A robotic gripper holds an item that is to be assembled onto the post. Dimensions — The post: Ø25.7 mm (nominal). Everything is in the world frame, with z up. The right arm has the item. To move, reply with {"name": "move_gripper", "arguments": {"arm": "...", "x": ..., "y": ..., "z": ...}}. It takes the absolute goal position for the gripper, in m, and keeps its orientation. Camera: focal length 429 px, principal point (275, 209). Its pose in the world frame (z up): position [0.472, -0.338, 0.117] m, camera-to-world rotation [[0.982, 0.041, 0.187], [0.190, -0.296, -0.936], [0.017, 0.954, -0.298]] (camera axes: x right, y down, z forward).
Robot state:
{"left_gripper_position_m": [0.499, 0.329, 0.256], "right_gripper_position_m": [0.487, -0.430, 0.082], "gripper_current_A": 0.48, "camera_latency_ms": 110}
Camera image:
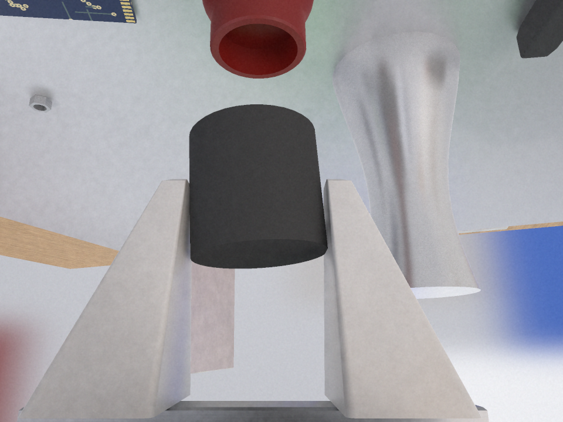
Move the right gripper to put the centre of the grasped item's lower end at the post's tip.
{"name": "move_gripper", "arguments": {"arm": "right", "x": 0.489, "y": -0.431, "z": 0.056}}

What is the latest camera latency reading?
110 ms

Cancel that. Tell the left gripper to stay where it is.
{"name": "move_gripper", "arguments": {"arm": "left", "x": 0.499, "y": 0.329, "z": 0.256}}
